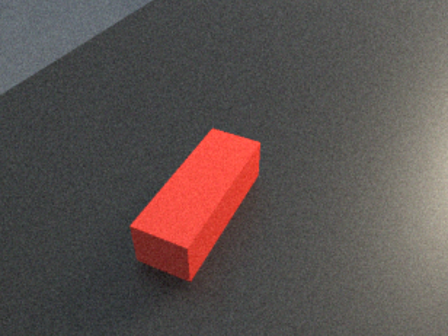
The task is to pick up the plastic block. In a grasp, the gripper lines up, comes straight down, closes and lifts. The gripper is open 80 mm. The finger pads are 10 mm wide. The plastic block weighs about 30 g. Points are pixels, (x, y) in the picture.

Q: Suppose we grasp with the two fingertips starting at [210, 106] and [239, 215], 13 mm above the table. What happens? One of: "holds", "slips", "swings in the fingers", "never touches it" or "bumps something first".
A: slips
